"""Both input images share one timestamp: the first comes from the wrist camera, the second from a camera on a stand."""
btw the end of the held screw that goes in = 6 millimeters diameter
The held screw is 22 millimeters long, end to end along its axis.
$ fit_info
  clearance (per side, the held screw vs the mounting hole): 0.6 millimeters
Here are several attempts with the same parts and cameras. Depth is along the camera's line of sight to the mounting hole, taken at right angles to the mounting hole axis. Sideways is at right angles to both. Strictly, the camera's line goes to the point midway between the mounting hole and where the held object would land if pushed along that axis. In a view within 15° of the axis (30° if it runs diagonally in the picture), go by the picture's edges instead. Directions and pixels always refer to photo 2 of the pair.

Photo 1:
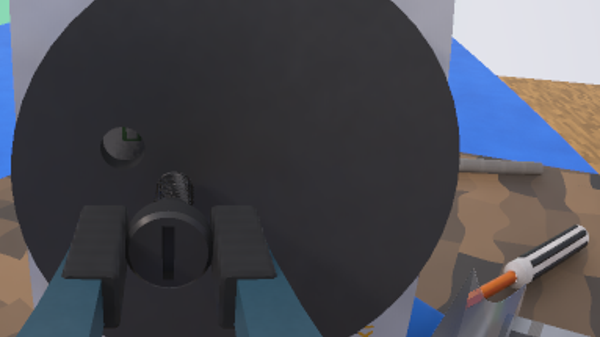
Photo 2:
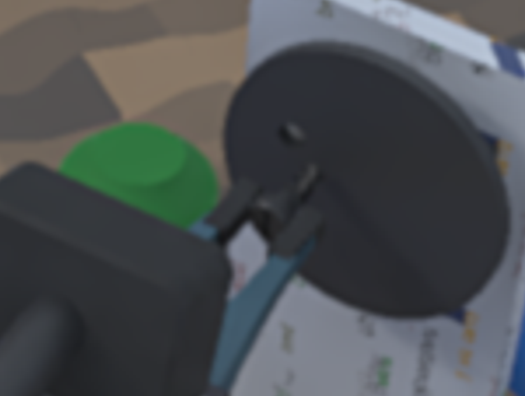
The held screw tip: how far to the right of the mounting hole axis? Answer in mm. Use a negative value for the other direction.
10

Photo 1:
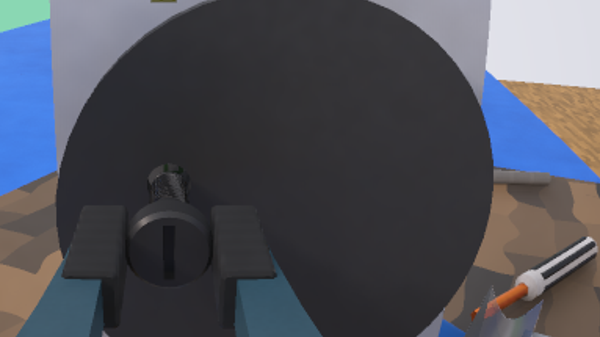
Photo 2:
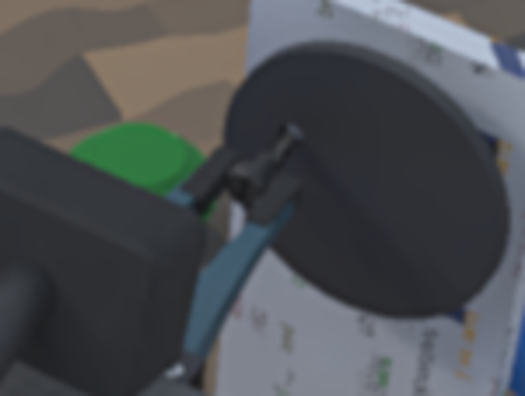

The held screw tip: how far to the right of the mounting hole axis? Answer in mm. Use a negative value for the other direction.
0

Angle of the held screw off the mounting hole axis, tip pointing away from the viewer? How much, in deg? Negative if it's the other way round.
0

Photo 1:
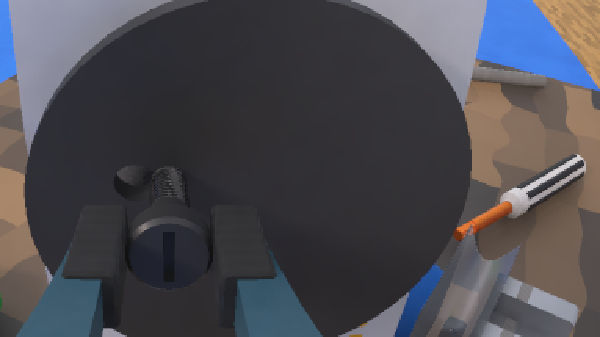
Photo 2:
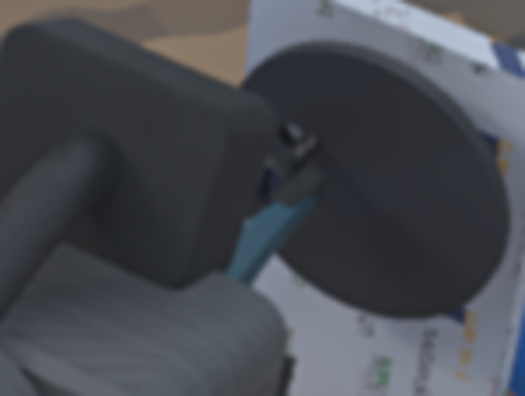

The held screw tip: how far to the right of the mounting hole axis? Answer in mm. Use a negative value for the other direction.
4

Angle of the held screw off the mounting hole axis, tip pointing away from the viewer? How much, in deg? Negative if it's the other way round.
9

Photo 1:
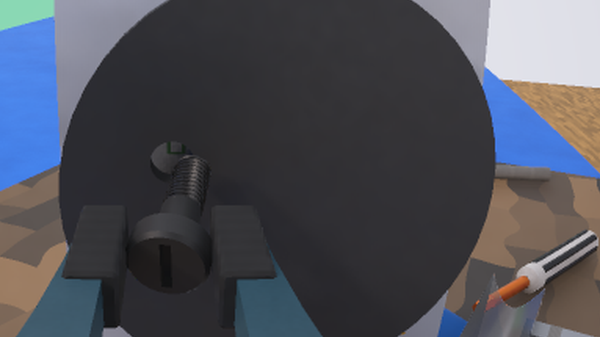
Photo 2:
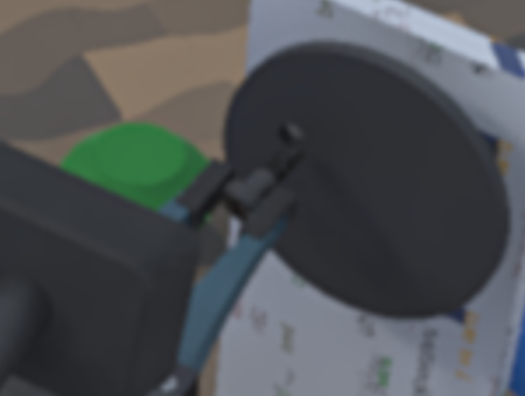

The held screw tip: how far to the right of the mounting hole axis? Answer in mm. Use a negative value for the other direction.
3

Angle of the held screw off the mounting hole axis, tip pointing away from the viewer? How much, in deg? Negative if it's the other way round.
-19
